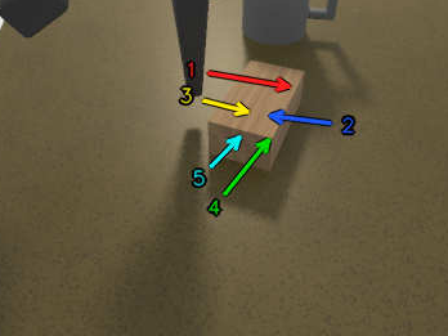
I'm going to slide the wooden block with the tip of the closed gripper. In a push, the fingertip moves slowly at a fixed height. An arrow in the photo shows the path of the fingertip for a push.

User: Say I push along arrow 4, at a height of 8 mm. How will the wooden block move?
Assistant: It slides, and turns counterclockwise by about 15° (seen from above).
